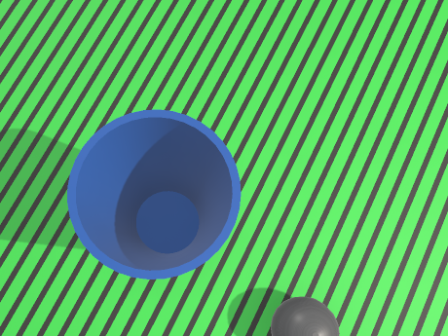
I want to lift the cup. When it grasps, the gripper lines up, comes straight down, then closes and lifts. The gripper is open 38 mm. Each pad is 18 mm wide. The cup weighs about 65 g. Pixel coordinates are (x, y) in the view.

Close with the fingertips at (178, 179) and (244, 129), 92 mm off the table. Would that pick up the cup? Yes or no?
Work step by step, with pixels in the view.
Way in: clear.
The fingers overlap it by 11 mm from their tips.
Width at the pads: 5 mm
Once gripped, the pads press on it about 10° from head-on.
Weight: about 65 g
Center of mass: (163, 211), 33 mm horizontally from the middle of where it's gripped
The pads can hold that.
Answer: Yes
